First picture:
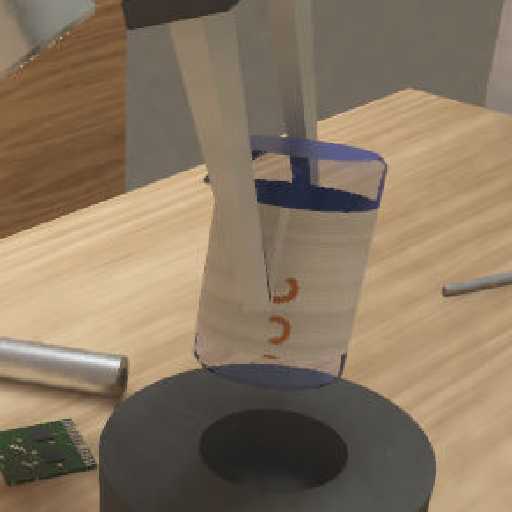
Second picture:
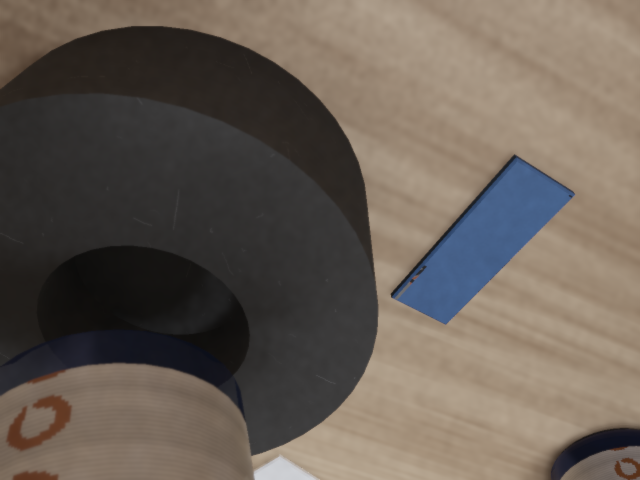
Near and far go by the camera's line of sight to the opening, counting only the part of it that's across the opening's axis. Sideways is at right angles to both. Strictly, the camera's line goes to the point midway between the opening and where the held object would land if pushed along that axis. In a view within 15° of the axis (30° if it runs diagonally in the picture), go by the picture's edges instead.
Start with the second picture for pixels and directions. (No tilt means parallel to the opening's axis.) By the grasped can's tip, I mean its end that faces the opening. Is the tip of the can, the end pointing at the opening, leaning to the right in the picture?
No

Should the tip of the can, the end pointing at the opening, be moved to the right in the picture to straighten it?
Yes

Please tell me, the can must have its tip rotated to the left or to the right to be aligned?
To the right.

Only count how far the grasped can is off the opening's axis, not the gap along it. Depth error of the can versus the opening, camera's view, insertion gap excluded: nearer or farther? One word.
nearer
